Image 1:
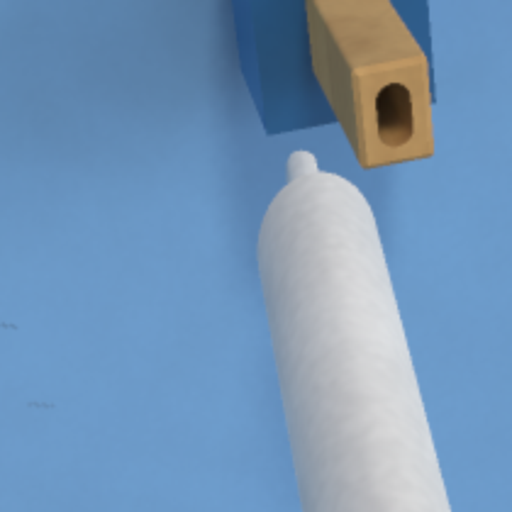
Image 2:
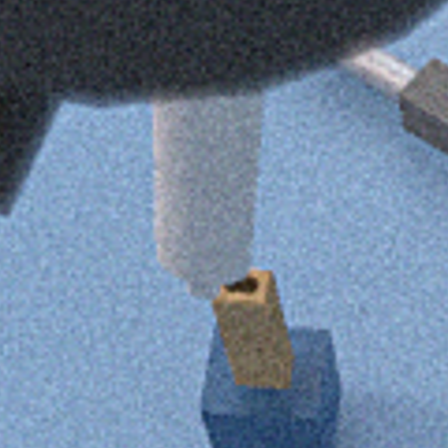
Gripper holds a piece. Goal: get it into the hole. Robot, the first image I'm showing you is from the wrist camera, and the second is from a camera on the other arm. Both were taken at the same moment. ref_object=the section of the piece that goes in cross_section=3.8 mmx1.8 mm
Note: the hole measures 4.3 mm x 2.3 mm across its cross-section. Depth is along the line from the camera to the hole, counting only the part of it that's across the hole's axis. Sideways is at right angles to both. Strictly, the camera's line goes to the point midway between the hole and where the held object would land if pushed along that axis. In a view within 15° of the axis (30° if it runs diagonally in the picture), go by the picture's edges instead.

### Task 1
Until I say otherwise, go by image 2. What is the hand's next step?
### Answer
Swing the piece's tail end 8° left and 7° farther from the camera, pivoting on its tip. Twist it 3° counterclockwise, as seen from its tail end. Shift the piece 4.4 mm right and 6.4 mm farther from the camera. Then slide it straight in.
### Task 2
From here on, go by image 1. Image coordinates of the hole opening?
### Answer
[394, 115]
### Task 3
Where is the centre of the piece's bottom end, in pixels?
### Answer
[300, 172]
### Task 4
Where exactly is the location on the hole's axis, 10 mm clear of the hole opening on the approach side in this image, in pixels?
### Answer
[424, 168]
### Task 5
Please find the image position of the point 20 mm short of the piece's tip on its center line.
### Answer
[343, 366]
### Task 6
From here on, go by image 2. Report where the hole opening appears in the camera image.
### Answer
[241, 284]
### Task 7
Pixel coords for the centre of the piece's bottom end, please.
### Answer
[203, 292]
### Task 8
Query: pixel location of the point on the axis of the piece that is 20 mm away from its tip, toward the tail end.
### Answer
[205, 205]
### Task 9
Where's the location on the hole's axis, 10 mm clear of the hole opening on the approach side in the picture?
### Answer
[228, 239]
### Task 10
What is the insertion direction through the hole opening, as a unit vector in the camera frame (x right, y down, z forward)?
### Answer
[0.07, 0.47, 0.88]
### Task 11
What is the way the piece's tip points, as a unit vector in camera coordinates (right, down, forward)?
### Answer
[-0.11, 0.40, 0.91]
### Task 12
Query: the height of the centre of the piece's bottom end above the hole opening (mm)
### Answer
10.8
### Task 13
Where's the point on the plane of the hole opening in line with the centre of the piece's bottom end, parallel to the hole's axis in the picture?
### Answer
[217, 340]
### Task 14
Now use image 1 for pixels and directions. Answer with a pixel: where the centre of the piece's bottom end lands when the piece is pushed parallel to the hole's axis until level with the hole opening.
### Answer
[276, 114]
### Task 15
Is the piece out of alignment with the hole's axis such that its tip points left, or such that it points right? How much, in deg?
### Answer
6° right
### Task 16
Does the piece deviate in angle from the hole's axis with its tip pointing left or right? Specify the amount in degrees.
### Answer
6° right
